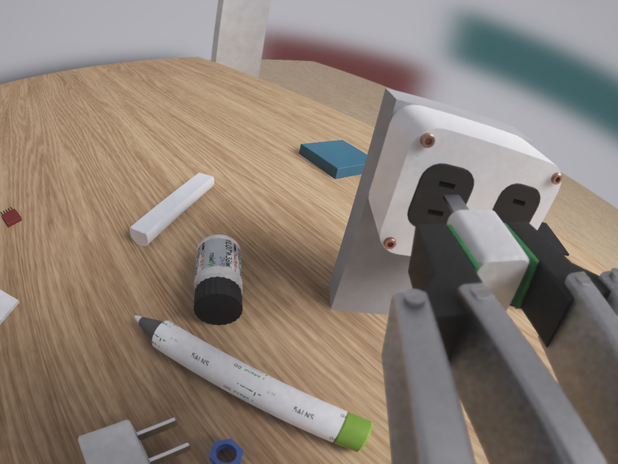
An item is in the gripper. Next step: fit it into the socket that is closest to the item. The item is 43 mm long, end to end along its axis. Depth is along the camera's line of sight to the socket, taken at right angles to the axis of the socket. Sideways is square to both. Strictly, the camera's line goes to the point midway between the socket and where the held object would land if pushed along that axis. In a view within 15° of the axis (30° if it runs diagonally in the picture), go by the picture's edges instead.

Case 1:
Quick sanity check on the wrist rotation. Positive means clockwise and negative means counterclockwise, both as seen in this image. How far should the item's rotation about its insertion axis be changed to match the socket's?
11.6°
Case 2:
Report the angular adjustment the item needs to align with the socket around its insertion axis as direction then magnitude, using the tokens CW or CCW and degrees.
CW 11.6
